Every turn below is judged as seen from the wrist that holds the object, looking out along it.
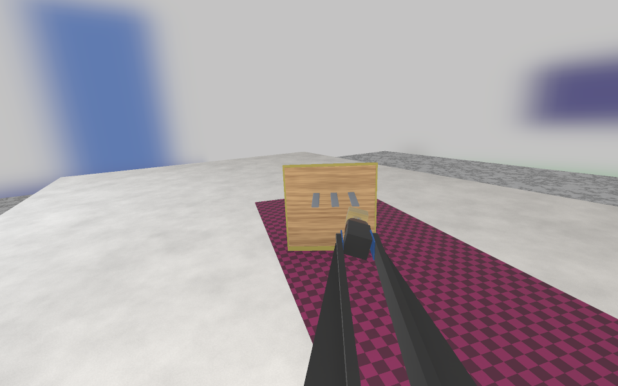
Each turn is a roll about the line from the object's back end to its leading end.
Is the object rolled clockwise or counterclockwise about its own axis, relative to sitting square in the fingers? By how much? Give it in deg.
clockwise, 15°
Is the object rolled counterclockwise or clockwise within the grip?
clockwise
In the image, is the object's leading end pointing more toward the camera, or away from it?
away
